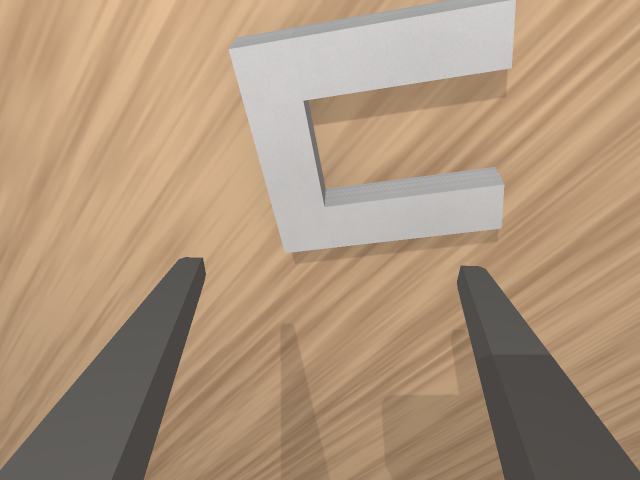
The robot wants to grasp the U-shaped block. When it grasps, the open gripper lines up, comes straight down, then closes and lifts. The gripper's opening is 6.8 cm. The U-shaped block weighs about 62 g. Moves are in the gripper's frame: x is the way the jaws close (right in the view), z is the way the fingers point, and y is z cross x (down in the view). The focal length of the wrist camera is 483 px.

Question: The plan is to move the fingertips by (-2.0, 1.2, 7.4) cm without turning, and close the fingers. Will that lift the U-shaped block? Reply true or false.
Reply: true

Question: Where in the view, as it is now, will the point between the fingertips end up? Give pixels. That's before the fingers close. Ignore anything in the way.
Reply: (285, 171)
